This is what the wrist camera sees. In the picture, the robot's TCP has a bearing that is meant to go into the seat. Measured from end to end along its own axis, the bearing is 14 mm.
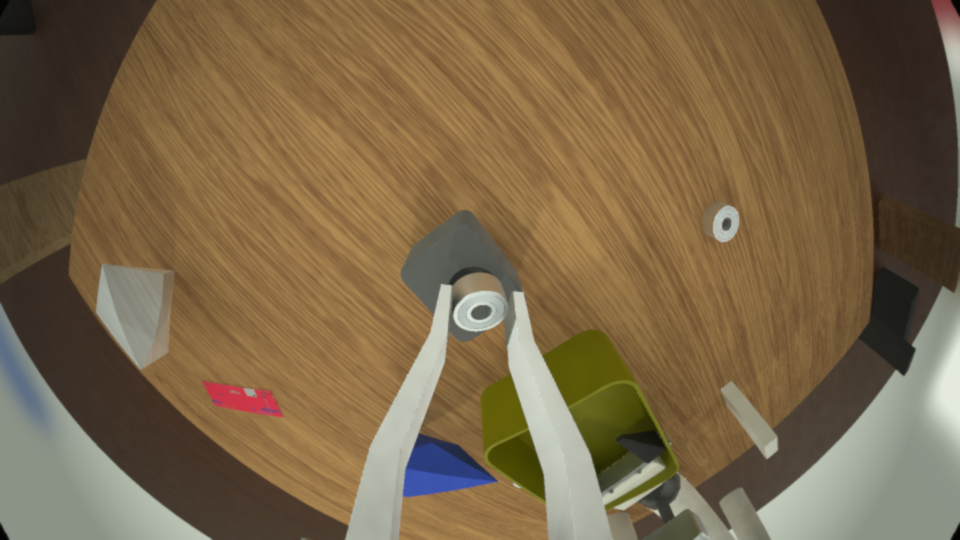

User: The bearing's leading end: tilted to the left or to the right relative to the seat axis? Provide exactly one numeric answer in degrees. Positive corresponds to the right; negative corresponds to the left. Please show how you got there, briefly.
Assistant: Leading end at (476, 293)
10 mm back along its center line: (479, 307)
If it were straight, that would be at (476, 302)
The difference has a component of 2.9 px to the right
At about 2.05 px/mm, that's 2.9 / 2.05 = 1.4 mm
Its rear end leans asin(1.4 / 10) = 8° that way, so its leading end points to the left
Final answer: -8

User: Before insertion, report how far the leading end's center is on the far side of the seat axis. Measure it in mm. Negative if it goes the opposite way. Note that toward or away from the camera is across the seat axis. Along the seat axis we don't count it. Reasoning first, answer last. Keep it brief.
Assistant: Leading end at (476, 293), seat at (473, 290)
Gap along the axis ≈ 10.4 mm
Pushed straight in, it lands at (475, 285)
Its miss has a component of 5.2 px nearer to the camera
Scale that way ≈ 1.66 px/mm
Offset = 5.2 / 1.66 = 3.1 mm
Final answer: -3.1

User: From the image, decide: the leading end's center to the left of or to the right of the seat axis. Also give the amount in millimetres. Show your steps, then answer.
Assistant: Leading end at (476, 293), seat at (473, 290)
Gap along the axis ≈ 10.4 mm
Pushed straight in, it lands at (475, 285)
Its miss has a component of 2.4 px to the right
Scale that way ≈ 1.85 px/mm
Offset = 2.4 / 1.85 = 1.3 mm
Final answer: 1.3 mm right

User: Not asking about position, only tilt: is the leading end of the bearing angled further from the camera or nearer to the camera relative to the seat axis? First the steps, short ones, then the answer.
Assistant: If it were straight, the bearing would be seen about 27° from end-on
It's seen about 44° from end-on
Its rear end leans 44 - 27 = 17° further from the camera, so its leading end points nearer to the camera
Final answer: nearer

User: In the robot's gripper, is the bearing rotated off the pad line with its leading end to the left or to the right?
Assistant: left
